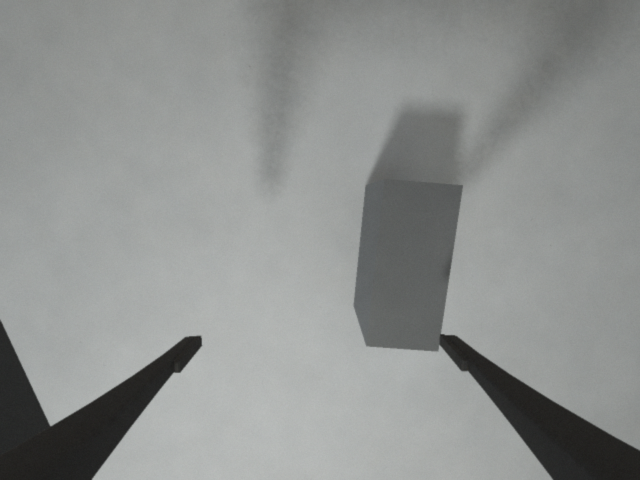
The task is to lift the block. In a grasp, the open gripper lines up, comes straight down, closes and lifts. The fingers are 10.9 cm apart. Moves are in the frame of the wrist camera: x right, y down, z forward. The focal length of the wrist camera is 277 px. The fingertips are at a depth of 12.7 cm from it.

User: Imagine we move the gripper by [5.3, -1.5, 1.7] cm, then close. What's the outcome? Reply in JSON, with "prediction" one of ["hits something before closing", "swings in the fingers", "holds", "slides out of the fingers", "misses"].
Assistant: {"prediction": "misses"}

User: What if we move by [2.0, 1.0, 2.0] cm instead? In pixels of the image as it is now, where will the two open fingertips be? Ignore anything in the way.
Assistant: [255, 345] and [459, 344]

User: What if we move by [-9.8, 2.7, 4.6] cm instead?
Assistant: [77, 357] and [251, 356]
